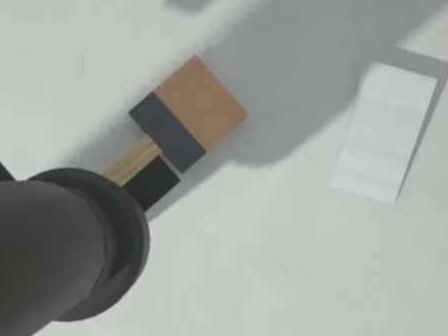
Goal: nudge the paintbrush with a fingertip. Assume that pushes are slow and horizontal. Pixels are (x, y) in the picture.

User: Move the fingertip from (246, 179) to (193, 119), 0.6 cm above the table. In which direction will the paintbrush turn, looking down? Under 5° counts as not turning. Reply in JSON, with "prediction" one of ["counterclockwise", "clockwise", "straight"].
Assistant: {"prediction": "counterclockwise"}
